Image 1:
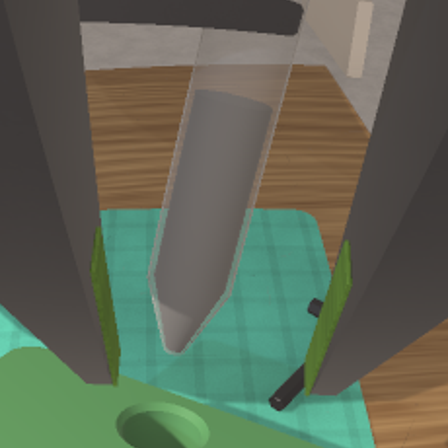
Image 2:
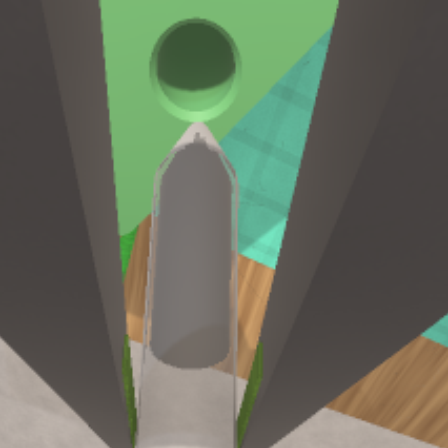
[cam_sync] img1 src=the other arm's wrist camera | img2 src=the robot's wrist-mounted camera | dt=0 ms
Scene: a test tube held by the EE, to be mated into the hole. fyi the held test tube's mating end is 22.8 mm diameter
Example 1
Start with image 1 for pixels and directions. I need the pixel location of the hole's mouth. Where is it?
(162, 427)
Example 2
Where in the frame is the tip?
(173, 350)
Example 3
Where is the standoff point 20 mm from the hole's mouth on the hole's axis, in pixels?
(171, 369)
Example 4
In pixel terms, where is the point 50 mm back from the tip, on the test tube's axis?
(214, 180)
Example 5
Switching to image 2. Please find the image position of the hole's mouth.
(195, 74)
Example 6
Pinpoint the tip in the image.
(198, 131)
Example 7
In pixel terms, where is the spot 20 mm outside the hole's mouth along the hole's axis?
(193, 117)
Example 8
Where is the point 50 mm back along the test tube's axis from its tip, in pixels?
(192, 275)
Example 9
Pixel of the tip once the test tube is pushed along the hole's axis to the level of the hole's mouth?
(200, 75)
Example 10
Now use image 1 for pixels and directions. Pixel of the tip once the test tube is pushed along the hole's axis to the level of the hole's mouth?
(162, 424)
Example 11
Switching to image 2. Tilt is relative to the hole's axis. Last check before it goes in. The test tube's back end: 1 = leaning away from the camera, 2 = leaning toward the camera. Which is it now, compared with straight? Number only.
1
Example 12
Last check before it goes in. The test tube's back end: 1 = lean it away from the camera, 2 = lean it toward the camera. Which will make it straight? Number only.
2
